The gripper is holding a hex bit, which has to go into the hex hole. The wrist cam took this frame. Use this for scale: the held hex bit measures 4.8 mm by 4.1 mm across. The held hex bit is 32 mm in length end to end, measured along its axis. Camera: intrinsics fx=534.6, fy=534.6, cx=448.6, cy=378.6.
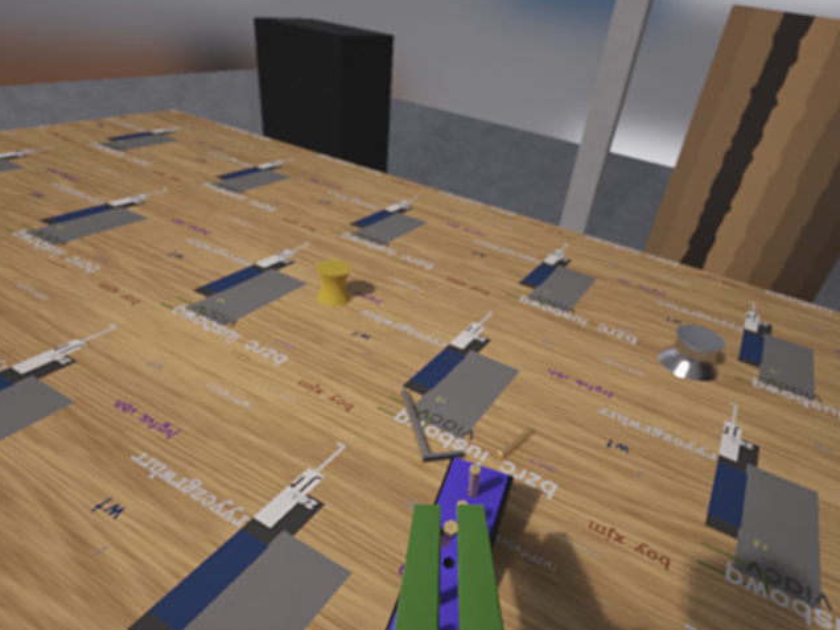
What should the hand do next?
Swing the hex bit's back end 5° left and 9° up in the image, pivoting on its tip. Roll it 20° clockwise, as seen from its back end. Shift the hex bit 2 mm right and 2 mm up in the image. Then slide it straight in.

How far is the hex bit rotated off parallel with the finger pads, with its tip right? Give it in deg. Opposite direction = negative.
-5

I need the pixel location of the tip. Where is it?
(443, 541)

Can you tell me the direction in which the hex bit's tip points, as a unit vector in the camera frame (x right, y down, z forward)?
[-0.08, 0.41, 0.91]

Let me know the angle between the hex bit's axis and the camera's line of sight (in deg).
8

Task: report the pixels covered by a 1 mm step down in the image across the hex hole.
2.5

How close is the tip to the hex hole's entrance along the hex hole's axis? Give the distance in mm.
Unclear when looking along the axis: about 16 to 41 mm. A look from the side would settle it.

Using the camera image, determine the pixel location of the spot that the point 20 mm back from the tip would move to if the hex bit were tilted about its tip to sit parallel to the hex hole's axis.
(442, 523)

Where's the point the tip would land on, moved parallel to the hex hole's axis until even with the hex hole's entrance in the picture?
(444, 566)
